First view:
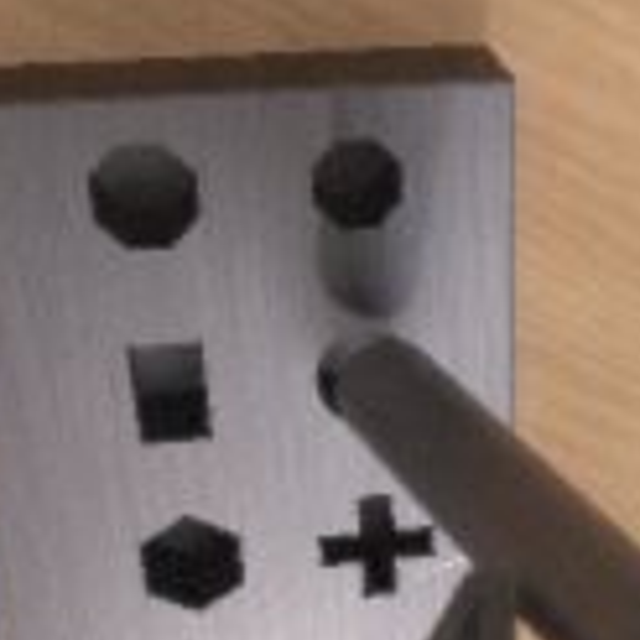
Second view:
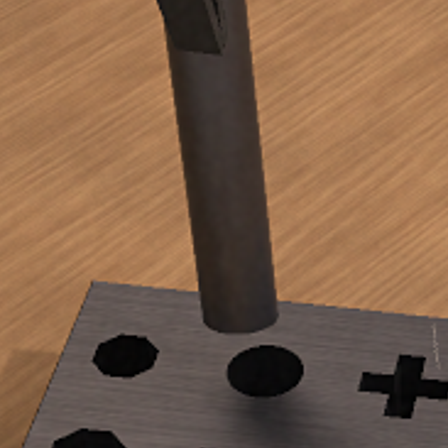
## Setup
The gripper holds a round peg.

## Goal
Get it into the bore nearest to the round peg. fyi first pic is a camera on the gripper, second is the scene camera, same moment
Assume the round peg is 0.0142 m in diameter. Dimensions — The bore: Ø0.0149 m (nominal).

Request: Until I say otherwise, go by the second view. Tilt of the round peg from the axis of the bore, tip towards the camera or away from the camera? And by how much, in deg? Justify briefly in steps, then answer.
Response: If it were straight, the round peg would be seen about 49° from end-on
It's seen about 62° from end-on
Its tail end leans 62 - 49 = 13° away from the camera, so its tip points towards the camera
=> 13° towards
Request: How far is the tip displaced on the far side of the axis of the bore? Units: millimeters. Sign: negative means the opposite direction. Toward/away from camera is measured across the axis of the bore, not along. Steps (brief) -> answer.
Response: The second view: tip at (240, 316), bore at (265, 371)
The first view: tip at (386, 389), bore at (368, 378)
Let g be the gap along the axis, d the offset away from the second view's camera, and s the offset to the right in the second view
s ≈ -3.1 mm
In the second view it looks 10.7 mm out along the axis: 0.74 g + 0.67 d = 10.7
In the first view it looks 1.9 mm across the axis (right is positive): 0.99 d + 0.1 s = 1.9
Solving: g = 12.4 mm, d = 2.2 mm
=> 2.2
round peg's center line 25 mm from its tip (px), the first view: (456, 459)
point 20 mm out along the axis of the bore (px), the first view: (386, 439)
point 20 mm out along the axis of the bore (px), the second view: (254, 291)
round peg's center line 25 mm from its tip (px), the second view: (226, 193)
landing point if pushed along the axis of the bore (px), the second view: (247, 365)
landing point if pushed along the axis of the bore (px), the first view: (375, 353)
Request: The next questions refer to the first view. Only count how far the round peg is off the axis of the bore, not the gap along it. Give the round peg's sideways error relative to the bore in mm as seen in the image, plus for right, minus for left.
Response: +1.9 mm
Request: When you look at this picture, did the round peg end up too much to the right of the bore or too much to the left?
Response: right
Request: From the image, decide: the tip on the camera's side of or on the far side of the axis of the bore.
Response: camera's side
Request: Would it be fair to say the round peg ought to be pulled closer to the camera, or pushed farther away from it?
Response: pushed
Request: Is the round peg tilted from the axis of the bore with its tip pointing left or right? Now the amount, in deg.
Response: 13° left
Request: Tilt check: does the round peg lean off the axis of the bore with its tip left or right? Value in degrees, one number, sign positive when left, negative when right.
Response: 13
